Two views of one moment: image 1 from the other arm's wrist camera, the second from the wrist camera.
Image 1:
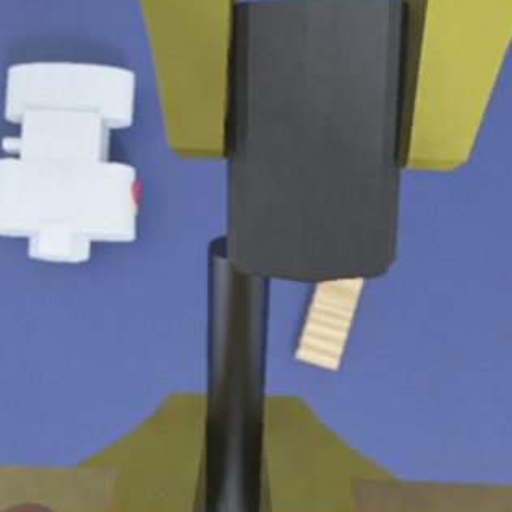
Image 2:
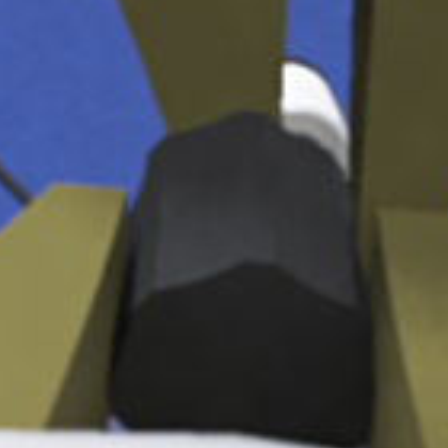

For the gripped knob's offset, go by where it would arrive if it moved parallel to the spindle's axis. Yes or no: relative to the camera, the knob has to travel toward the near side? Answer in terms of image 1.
No
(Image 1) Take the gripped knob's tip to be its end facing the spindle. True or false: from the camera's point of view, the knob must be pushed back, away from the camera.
True
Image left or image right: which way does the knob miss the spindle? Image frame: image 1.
Image right
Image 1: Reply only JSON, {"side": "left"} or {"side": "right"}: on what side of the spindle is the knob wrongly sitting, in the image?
{"side": "right"}
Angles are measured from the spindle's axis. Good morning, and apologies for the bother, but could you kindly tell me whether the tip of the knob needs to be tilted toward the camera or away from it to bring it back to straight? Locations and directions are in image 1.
Away
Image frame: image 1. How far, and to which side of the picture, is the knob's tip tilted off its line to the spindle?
2° to the right
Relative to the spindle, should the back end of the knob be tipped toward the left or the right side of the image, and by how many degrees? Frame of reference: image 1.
Toward the right side, 2 degrees
